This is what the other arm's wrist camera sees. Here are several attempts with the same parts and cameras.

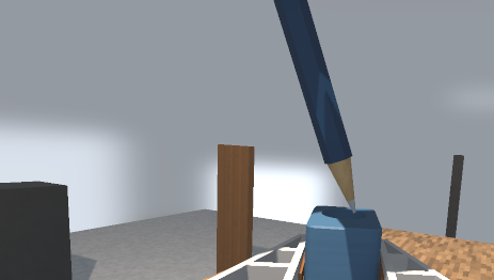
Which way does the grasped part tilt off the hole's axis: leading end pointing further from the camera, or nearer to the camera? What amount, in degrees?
Further, 5°

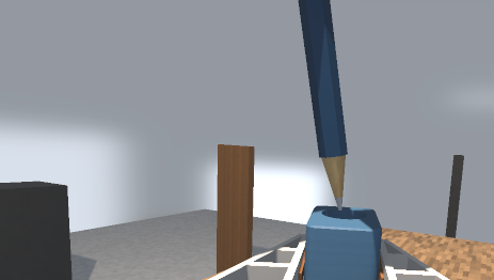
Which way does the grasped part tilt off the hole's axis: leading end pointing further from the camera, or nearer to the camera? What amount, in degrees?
Further, 3°

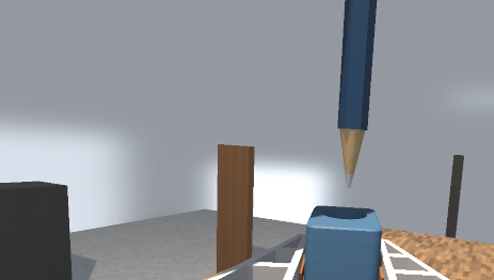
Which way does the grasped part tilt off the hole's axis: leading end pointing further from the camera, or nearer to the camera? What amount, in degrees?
0°

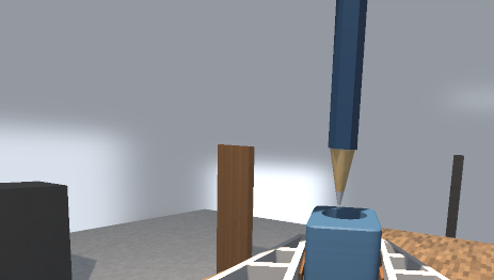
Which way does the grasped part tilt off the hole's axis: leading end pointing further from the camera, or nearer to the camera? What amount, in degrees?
0°
